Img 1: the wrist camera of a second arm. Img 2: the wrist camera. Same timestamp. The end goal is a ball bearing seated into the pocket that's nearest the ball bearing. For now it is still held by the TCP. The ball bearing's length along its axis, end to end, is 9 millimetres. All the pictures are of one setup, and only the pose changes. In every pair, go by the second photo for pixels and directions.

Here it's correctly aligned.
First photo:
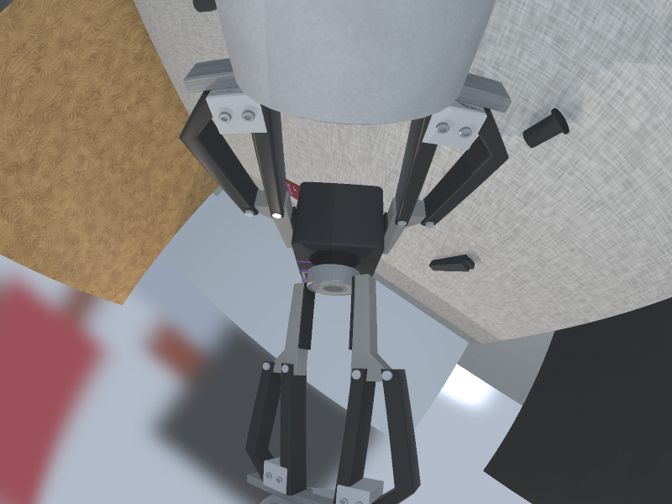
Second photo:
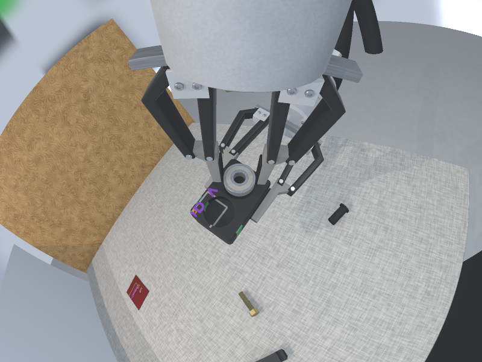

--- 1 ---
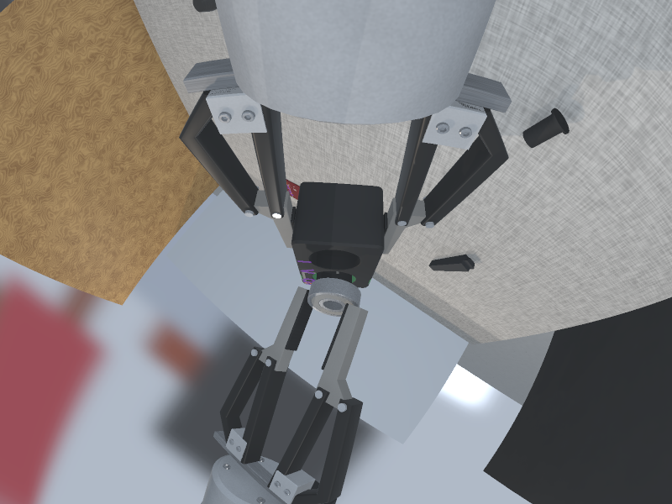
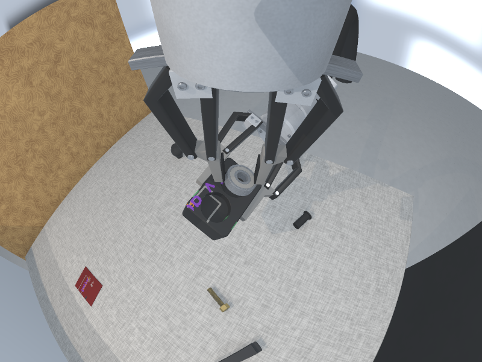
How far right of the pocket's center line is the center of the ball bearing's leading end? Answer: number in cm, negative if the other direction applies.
-0.22
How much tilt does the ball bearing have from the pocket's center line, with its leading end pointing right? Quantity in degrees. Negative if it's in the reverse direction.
-2
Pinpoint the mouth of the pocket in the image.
[234, 183]
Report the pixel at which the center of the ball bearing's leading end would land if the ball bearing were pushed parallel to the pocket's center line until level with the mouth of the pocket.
[232, 188]

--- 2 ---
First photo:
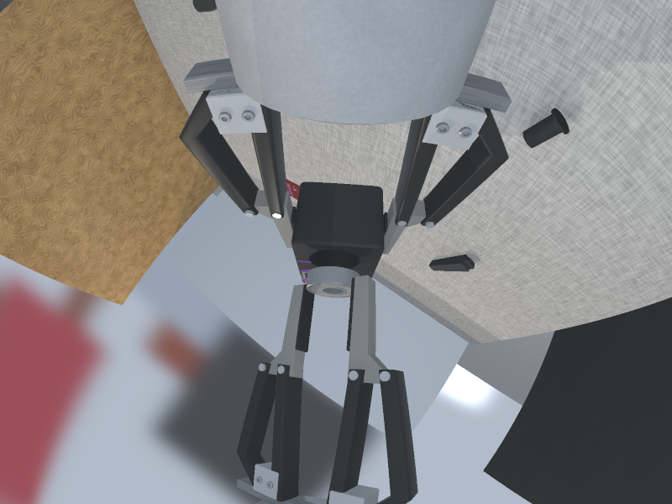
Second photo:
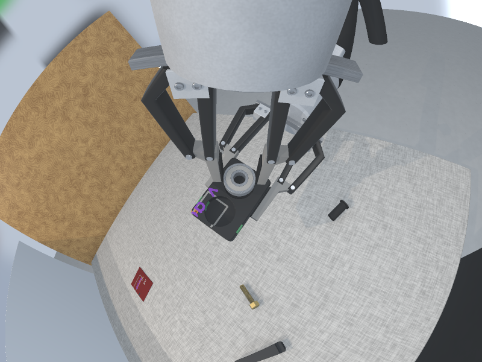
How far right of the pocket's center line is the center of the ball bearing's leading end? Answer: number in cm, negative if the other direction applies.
0.00
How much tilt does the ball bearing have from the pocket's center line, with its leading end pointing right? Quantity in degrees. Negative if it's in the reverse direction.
0
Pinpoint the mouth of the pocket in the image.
[239, 184]
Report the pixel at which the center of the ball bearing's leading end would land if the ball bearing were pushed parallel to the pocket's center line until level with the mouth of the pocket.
[239, 184]

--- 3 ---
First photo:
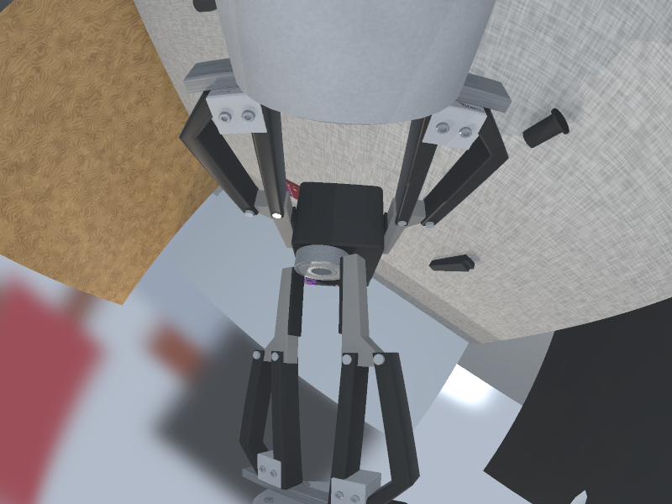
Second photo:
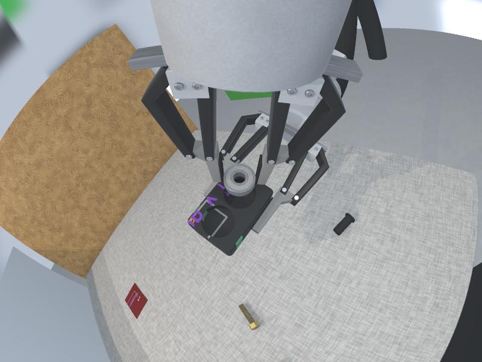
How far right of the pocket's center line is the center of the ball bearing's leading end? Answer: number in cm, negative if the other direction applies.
-0.04
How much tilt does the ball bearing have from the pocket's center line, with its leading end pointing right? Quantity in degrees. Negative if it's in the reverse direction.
1
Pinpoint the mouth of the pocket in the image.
[239, 193]
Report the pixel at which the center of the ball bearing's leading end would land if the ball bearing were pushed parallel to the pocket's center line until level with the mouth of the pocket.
[239, 182]
